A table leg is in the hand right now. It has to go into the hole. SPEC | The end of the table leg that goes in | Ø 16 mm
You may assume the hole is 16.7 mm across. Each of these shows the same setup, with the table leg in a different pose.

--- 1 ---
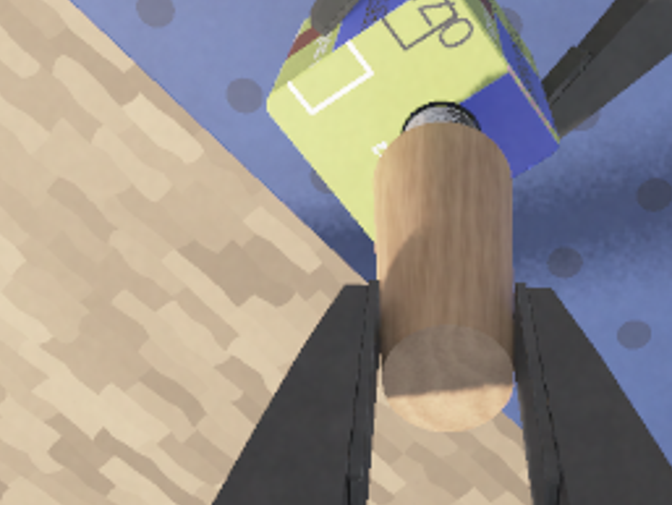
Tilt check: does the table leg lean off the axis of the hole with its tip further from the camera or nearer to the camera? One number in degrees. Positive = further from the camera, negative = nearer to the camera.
0.0
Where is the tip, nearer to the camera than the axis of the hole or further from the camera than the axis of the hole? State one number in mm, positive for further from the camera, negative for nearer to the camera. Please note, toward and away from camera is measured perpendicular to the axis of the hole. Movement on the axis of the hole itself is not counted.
0
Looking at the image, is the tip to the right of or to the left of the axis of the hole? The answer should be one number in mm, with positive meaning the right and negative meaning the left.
0
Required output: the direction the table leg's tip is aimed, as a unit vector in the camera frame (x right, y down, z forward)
[0.00, -0.41, 0.91]

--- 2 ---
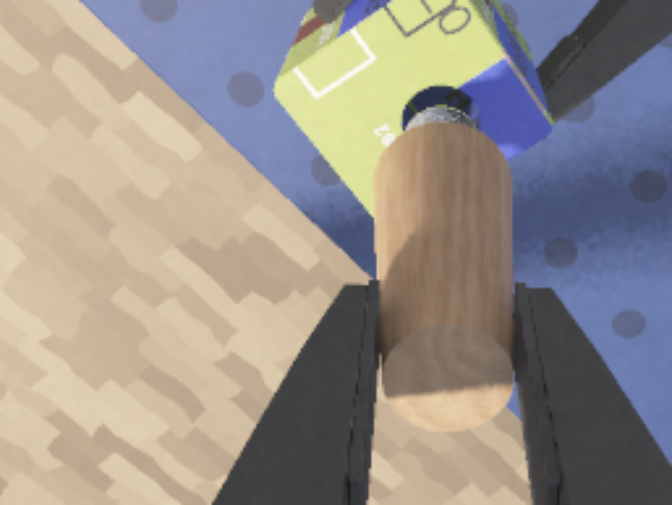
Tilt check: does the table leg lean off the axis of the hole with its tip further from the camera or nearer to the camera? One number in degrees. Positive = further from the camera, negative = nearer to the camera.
0.0
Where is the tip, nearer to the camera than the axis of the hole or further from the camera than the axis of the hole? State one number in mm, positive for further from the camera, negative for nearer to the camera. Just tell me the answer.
0
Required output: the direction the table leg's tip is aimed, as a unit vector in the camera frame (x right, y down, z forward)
[0.00, -0.41, 0.91]
